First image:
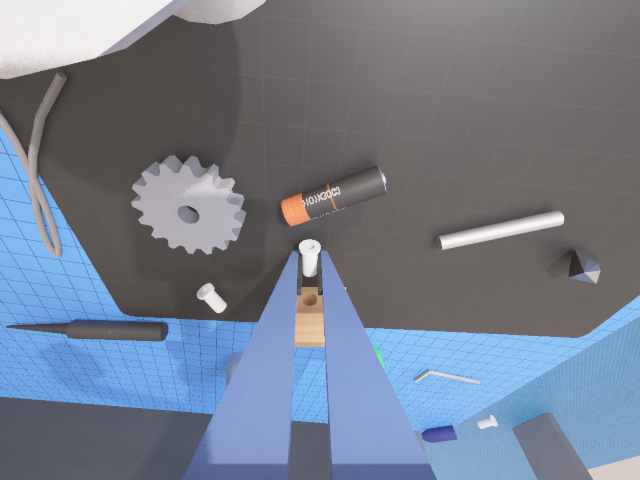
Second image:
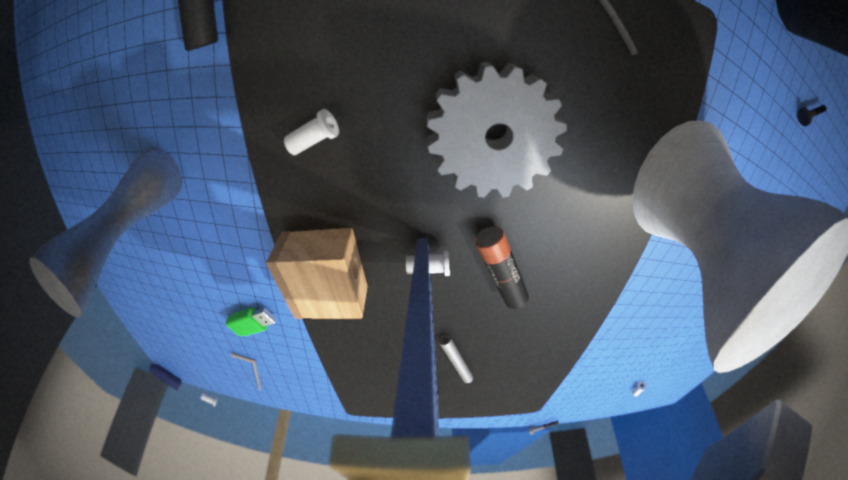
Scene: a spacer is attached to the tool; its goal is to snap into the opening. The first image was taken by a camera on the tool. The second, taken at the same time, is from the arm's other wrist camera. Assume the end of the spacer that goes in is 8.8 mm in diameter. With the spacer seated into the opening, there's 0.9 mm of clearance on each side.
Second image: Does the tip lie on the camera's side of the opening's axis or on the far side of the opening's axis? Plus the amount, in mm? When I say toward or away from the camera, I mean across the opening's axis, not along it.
Far side, 1 mm
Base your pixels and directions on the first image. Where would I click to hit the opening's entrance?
[309, 299]
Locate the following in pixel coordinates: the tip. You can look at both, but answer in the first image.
[309, 271]
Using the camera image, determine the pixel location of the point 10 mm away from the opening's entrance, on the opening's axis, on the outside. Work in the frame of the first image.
[309, 289]
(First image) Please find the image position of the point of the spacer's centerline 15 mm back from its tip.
[309, 252]
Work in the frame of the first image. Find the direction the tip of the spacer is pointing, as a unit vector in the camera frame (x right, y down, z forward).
[0.00, 0.78, 0.63]
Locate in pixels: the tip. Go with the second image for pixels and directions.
[407, 264]
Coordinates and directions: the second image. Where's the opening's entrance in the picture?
[355, 268]
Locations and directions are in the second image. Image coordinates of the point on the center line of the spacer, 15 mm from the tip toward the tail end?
[438, 263]
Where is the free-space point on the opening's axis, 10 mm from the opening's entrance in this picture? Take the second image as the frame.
[375, 267]
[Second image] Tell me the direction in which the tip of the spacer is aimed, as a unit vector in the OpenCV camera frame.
[-1.00, 0.05, 0.04]
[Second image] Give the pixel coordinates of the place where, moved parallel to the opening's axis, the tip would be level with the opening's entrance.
[355, 267]
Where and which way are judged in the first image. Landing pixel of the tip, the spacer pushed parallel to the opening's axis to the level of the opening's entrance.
[309, 298]
